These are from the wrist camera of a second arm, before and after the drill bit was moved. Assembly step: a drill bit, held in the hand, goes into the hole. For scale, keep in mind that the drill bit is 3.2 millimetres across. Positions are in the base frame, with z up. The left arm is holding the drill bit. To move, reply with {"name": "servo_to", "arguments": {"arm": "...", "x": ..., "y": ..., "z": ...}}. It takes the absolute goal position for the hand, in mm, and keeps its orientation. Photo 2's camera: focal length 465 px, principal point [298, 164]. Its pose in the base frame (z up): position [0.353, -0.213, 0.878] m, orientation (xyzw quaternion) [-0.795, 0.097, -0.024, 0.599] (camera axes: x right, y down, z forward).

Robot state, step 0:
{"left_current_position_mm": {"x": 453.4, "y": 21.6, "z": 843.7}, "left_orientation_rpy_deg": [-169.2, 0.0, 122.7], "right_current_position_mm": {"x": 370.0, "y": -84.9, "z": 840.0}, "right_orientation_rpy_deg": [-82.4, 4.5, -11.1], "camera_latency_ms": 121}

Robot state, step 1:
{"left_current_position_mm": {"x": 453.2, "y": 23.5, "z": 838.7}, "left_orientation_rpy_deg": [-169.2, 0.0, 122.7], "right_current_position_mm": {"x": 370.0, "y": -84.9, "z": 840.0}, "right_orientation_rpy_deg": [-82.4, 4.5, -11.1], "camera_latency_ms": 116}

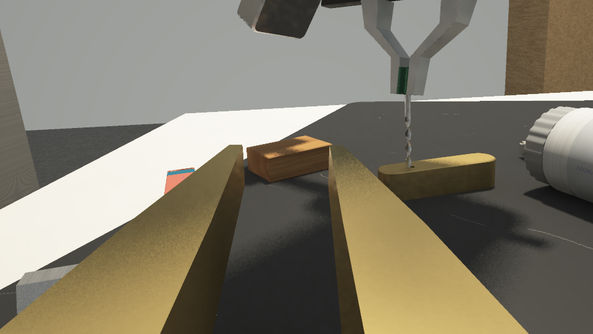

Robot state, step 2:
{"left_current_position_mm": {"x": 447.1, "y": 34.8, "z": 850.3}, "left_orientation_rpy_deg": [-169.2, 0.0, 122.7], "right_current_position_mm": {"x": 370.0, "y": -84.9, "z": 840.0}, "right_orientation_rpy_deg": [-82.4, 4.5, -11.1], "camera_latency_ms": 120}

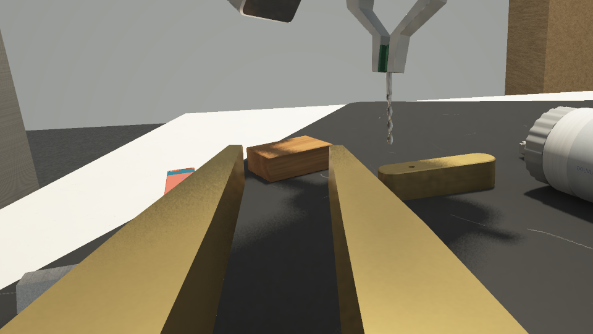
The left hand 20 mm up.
{"name": "servo_to", "arguments": {"arm": "left", "x": 447.1, "y": 34.8, "z": 870.3}}
